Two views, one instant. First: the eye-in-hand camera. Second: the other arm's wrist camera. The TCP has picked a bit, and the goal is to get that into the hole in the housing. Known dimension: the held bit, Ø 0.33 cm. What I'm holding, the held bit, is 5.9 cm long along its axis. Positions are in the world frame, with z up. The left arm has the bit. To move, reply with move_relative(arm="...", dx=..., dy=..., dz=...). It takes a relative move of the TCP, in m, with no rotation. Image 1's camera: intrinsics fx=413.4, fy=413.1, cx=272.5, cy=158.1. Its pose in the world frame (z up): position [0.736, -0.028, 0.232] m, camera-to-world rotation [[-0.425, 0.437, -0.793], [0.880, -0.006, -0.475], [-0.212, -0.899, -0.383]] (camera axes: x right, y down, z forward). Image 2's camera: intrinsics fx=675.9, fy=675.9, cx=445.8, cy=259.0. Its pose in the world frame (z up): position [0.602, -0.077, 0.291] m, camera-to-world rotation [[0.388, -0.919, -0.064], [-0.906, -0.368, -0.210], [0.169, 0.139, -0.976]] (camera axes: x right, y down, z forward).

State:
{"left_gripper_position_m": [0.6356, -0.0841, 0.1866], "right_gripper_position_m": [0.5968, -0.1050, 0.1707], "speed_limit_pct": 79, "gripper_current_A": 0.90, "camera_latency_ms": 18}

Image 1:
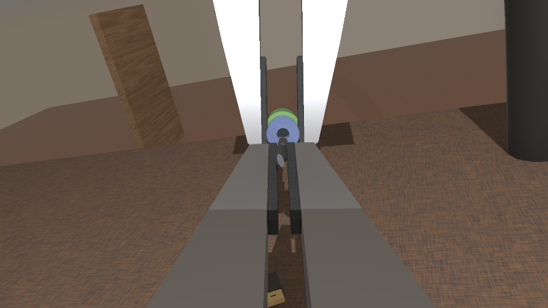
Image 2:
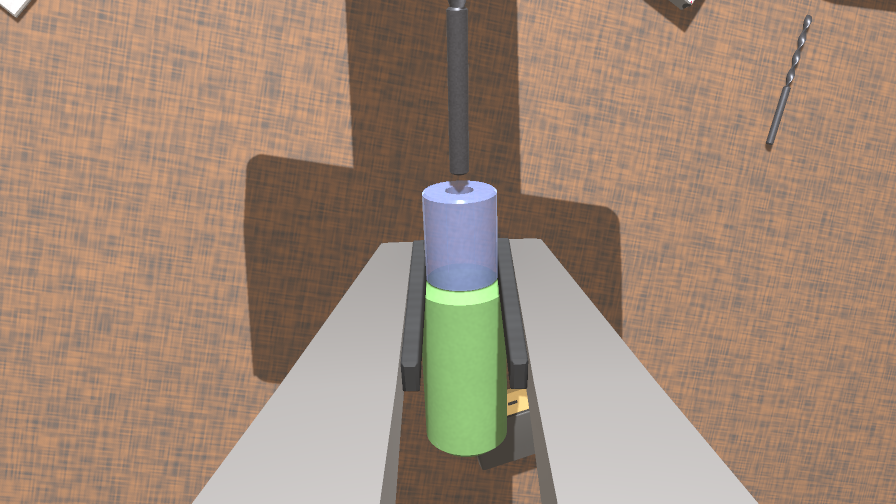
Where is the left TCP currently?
[0.6356, -0.0841, 0.1866]

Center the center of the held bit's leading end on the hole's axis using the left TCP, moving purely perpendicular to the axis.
move_relative(arm="left", dx=-0.0008, dy=0.0002, dz=0.0024)

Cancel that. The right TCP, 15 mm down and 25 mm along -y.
move_relative(arm="right", dx=0.0000, dy=-0.0250, dz=-0.0150)
